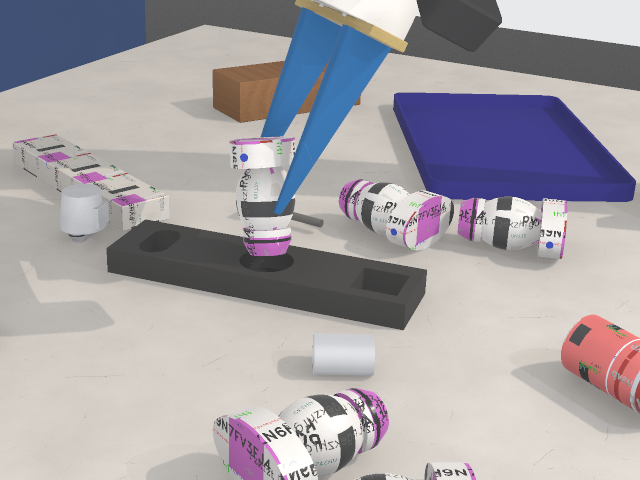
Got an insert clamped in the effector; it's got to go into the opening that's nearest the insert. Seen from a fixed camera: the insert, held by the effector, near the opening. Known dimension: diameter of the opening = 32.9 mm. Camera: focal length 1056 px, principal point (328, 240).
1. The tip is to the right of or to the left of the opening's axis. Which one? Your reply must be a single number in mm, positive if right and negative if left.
0.7
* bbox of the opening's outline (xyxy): [239, 249, 293, 272]
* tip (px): (267, 253)

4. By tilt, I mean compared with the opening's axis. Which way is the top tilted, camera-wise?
Away from the camera.

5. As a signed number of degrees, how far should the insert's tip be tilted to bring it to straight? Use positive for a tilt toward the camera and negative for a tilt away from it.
-16°
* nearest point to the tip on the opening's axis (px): (266, 253)

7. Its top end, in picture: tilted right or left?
left

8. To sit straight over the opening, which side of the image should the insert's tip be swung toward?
Left
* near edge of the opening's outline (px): (266, 272)
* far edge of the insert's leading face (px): (268, 250)
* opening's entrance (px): (266, 260)
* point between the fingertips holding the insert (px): (262, 200)
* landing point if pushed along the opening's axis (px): (267, 259)
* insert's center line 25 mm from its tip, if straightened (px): (268, 215)
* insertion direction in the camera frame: [-0.04, 0.91, 0.40]
